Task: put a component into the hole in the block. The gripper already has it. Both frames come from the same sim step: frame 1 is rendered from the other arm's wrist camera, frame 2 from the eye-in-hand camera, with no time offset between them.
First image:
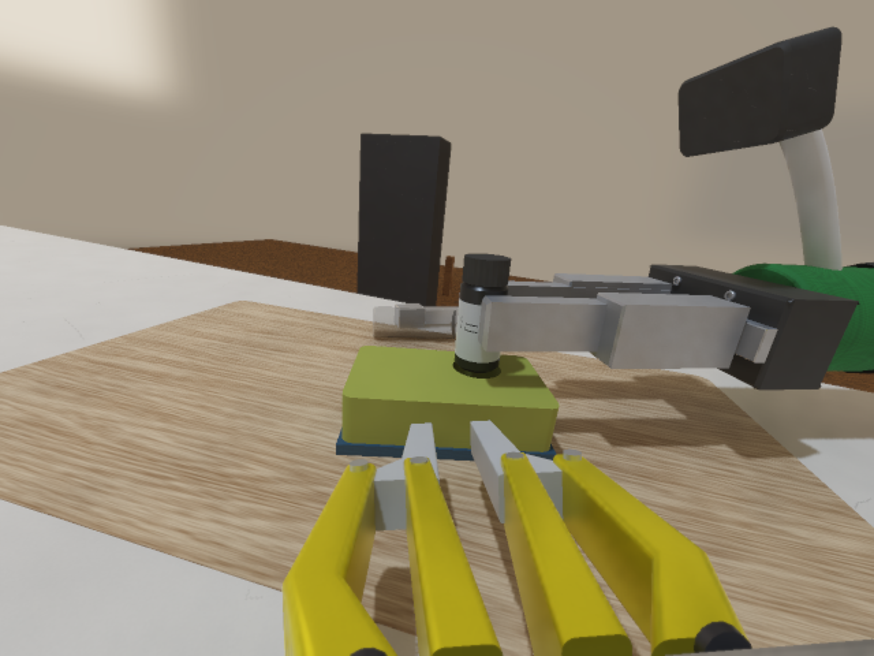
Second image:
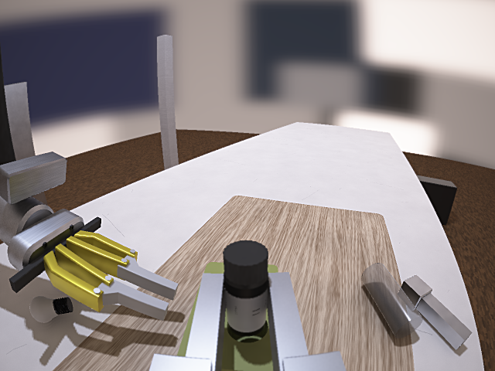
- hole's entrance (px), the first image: (476, 367)
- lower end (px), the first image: (476, 364)
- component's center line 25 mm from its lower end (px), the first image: (481, 319)
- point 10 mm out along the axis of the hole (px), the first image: (479, 349)
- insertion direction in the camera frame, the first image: [-0.09, 0.94, 0.32]
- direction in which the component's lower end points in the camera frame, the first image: [-0.06, 0.94, 0.33]
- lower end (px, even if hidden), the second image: (246, 323)
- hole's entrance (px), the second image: (247, 326)
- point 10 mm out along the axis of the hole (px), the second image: (247, 316)
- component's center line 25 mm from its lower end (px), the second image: (246, 296)
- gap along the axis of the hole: 1.7 mm
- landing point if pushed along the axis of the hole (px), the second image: (246, 325)
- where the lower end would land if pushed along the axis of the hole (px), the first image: (475, 367)
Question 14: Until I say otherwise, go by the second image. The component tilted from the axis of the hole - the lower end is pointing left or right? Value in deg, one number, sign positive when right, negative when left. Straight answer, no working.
0
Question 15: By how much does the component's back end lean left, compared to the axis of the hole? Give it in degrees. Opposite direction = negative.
0
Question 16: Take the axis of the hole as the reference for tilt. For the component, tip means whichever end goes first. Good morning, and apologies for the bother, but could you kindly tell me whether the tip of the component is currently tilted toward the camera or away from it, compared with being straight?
Toward
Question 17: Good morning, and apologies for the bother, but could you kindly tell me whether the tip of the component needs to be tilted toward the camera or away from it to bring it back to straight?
Away
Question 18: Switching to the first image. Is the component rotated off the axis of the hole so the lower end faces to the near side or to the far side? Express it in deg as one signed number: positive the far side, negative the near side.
+1
